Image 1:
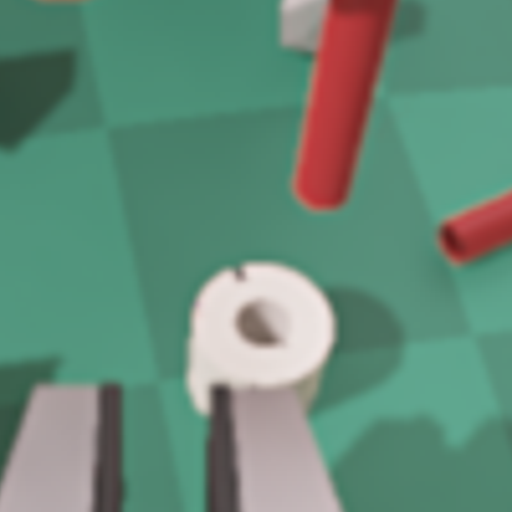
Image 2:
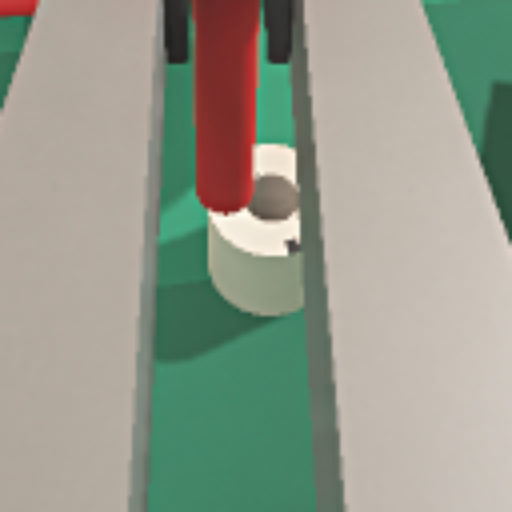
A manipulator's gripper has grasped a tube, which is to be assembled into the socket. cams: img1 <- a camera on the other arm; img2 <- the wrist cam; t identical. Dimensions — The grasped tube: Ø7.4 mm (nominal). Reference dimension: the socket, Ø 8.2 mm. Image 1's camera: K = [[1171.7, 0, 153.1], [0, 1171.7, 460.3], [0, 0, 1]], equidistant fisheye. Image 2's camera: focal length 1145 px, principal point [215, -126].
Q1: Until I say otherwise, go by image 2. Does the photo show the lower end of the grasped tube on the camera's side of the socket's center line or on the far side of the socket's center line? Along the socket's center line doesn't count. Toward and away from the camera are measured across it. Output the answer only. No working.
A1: Camera's side
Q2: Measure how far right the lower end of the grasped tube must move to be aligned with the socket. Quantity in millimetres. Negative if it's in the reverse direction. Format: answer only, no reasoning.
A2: 6.5
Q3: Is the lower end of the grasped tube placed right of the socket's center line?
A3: No
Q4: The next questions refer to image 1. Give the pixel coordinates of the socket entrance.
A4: [263, 322]
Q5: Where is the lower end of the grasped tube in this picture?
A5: [322, 188]
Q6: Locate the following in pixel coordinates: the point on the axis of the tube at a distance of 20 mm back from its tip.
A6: [344, 86]
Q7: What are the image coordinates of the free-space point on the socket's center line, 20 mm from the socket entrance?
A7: [277, 239]
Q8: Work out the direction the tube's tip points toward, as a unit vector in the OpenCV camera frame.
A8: [-0.01, 0.41, 0.91]
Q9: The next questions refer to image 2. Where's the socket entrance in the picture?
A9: [271, 197]
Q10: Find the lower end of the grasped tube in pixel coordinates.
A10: [224, 190]
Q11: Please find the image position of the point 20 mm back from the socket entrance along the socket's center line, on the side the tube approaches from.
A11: [276, 113]
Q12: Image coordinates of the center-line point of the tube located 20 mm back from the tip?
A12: [225, 92]
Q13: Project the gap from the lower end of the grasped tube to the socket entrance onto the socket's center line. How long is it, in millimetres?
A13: 17.2 mm
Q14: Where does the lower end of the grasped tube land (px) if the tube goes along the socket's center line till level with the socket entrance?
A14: [223, 261]
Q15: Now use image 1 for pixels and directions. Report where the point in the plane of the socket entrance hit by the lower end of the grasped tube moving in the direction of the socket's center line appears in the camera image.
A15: [306, 261]
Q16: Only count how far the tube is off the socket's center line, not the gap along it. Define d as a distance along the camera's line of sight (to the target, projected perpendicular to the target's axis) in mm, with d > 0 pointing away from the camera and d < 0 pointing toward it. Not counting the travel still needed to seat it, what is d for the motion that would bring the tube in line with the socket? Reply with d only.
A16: -11.6
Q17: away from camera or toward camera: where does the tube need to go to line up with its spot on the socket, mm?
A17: toward camera, 11.6 mm
